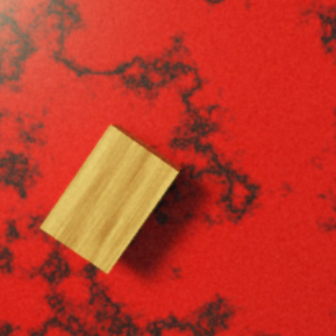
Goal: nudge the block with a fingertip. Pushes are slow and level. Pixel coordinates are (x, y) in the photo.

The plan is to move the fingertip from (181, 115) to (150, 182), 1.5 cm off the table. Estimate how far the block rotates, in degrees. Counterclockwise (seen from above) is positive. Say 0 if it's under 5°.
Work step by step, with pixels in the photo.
In the photo, it goes mostly down.
The center of mass is at (113, 196).
The push's line passes right of the center of mass.
Pushing down, right of the center of mass, turns it clockwise.
Answer: -17
